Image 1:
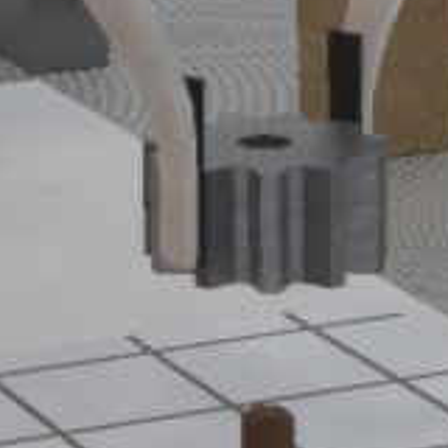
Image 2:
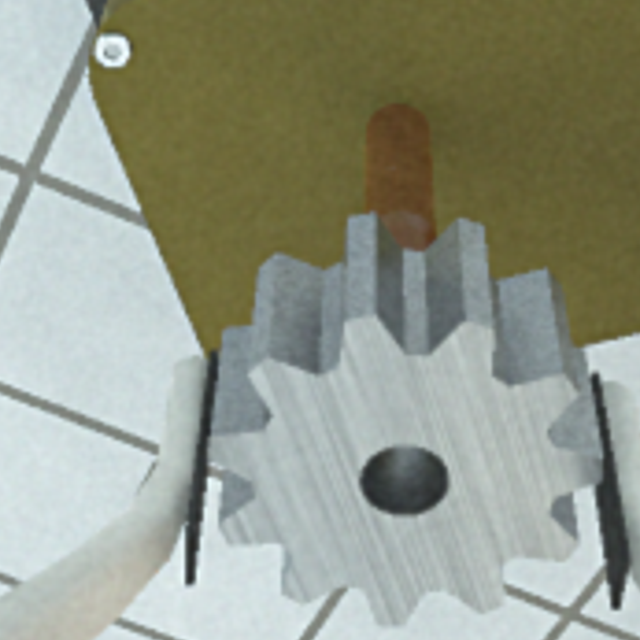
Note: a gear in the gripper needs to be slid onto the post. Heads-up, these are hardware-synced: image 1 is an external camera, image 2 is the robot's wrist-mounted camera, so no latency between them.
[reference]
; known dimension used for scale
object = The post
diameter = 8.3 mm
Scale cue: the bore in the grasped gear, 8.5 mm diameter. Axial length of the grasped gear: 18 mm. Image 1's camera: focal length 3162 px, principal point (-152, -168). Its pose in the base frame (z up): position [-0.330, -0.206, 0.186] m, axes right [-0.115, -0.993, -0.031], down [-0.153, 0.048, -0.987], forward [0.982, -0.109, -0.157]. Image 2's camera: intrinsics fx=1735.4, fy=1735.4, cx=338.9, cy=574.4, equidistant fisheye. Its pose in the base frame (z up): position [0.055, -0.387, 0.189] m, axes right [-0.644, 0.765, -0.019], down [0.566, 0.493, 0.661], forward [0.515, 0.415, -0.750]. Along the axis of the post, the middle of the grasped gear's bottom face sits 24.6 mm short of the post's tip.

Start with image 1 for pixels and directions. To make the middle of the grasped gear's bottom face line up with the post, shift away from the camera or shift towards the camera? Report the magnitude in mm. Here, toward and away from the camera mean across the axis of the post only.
0.0 mm
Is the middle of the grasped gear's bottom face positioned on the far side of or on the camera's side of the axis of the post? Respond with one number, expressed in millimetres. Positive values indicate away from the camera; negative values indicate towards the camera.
0.0
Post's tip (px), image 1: (267, 410)
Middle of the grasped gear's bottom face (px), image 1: (266, 257)
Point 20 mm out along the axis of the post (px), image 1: (266, 286)
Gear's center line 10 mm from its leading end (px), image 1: (265, 194)
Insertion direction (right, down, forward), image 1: [0.03, 0.99, 0.16]
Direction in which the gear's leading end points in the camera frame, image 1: [0.03, 0.99, 0.16]
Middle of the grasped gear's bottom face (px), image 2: (402, 370)
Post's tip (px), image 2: (400, 247)
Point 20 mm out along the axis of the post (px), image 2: (402, 345)
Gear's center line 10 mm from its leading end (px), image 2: (403, 428)
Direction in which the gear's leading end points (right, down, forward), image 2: [0.02, -0.66, 0.75]
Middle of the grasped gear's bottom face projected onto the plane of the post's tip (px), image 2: (400, 247)
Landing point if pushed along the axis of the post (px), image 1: (267, 410)
